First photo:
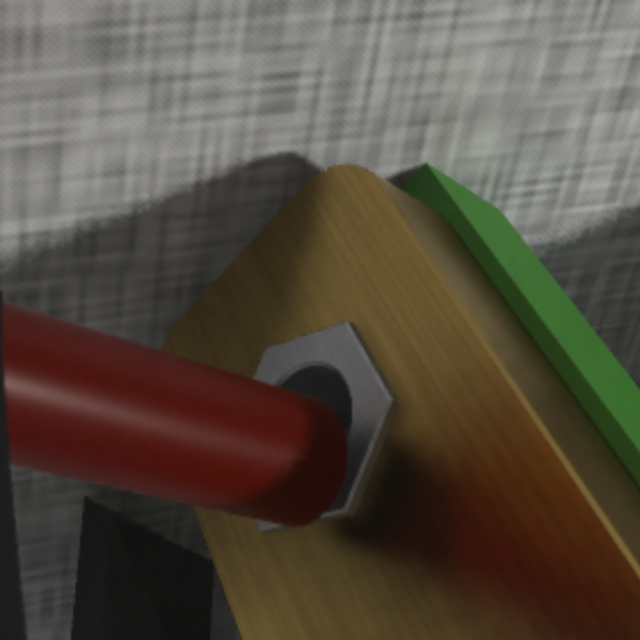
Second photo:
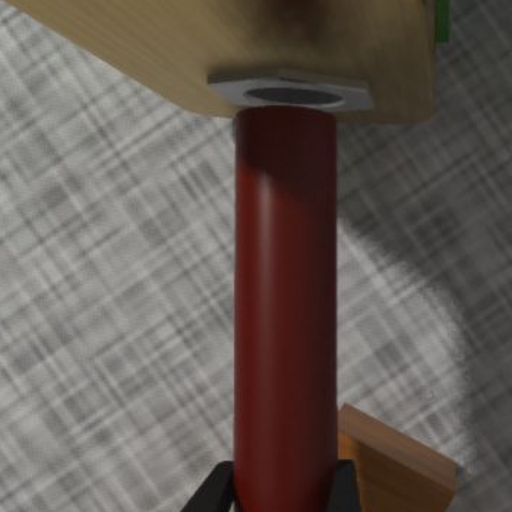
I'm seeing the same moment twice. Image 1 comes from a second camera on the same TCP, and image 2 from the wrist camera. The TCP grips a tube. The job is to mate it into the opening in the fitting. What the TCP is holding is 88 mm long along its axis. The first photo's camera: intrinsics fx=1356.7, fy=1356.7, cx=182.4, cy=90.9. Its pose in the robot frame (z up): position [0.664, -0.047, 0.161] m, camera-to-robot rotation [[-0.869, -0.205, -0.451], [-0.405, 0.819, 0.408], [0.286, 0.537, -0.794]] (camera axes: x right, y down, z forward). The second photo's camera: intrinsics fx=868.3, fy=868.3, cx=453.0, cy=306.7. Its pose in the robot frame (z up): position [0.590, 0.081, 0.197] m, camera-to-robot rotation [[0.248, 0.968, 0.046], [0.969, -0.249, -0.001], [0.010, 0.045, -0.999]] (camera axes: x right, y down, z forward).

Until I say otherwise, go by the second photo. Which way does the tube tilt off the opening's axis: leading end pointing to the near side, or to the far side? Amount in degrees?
6° to the far side
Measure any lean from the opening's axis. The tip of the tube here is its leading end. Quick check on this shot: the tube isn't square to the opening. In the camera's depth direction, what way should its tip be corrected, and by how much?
Toward the camera, 6°
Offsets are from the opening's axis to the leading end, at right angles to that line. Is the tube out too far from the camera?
No
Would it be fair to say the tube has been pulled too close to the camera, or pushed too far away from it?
pulled
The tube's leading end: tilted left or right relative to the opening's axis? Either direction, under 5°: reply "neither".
neither
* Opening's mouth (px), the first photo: (302, 423)
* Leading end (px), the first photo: (298, 460)
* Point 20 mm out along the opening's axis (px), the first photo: (200, 379)
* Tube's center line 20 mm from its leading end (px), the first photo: (191, 432)
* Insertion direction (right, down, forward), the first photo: [0.72, 0.43, 0.55]
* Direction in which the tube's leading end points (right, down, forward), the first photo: [0.71, 0.34, 0.61]
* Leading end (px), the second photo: (286, 119)
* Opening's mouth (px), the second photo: (295, 98)
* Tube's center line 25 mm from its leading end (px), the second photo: (286, 266)
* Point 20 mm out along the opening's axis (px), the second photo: (292, 210)
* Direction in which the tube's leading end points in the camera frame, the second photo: [-0.01, -1.00, 0.05]
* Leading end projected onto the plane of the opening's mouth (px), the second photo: (287, 88)
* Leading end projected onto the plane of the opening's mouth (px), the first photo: (324, 471)
